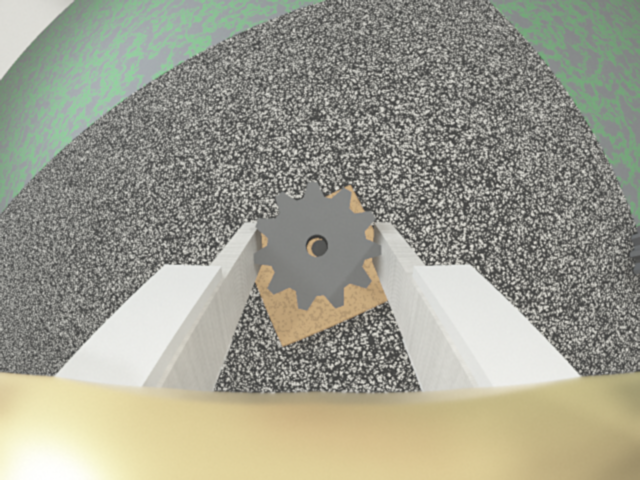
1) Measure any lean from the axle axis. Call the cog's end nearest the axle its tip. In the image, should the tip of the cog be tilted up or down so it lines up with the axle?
down
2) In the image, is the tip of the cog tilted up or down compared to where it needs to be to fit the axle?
up
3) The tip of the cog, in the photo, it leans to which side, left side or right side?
left
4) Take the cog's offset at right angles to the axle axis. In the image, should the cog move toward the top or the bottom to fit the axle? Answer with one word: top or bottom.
top
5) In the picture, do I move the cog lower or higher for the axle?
Move it higher in the picture.
